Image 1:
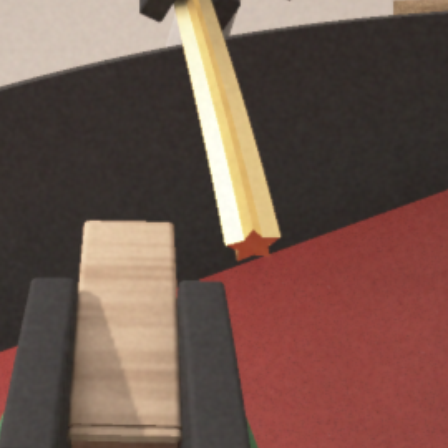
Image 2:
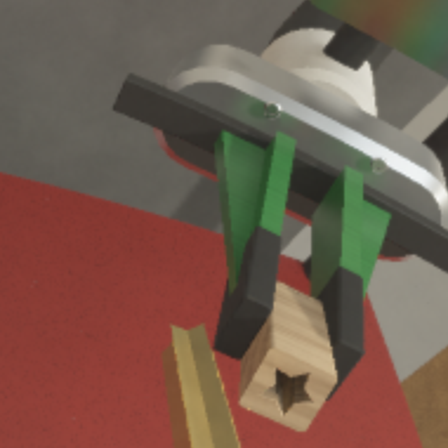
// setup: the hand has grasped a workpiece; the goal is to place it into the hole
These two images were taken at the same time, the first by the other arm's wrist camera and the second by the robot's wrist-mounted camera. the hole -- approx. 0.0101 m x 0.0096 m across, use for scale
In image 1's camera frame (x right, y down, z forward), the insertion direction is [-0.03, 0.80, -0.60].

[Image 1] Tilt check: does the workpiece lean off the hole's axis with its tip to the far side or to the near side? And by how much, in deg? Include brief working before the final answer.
Tip at (253, 246)
50 mm back along its center line: (209, 64)
If it were straight, that would be at (223, 90)
The difference has a component of 28.1 px to the near side
At about 3.74 px/mm, that's 28.1 / 3.74 = 7.5 mm
Its back end leans asin(7.5 / 50) = 9° that way, so its tip points to the far side
Answer: Far side, 9°
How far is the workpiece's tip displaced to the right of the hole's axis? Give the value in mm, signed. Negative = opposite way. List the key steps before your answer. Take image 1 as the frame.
Tip at (253, 246), hole at (128, 251)
Gap along the axis ≈ 1.2 mm
Pushed straight in, it lands at (254, 251)
Its miss has a component of 125.8 px right
Scale that way ≈ 6.0 px/mm
Offset = 125.8 / 6.0 = 21.0 mm
Answer: +21.0
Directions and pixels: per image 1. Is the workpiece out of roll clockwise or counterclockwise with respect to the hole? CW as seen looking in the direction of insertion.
Counterclockwise
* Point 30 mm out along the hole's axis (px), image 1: (130, 143)
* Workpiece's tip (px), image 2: (187, 344)
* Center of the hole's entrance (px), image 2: (288, 391)
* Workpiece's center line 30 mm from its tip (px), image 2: (201, 412)
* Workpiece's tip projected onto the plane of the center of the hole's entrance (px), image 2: (187, 342)
